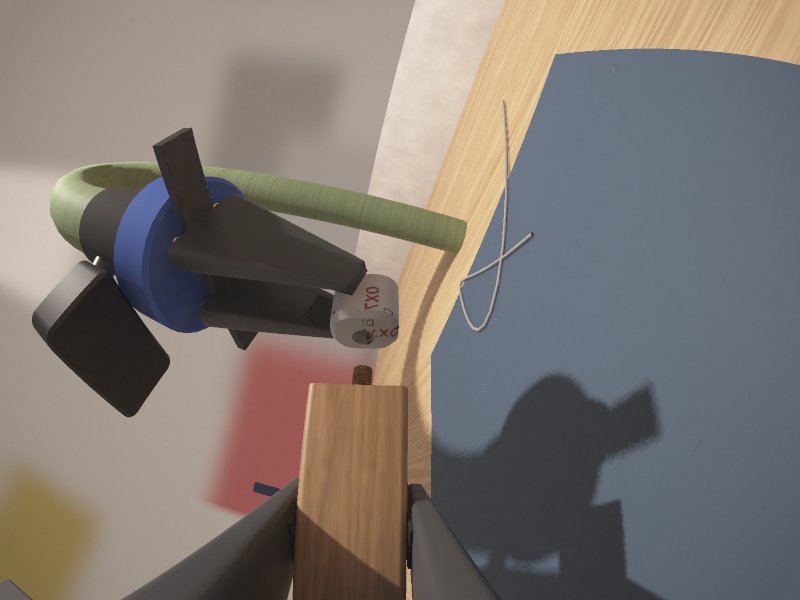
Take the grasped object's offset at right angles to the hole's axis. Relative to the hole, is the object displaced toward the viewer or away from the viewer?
Away from the viewer

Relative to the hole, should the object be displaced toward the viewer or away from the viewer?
Toward the viewer

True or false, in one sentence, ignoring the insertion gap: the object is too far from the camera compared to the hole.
True, it is too far from the camera.
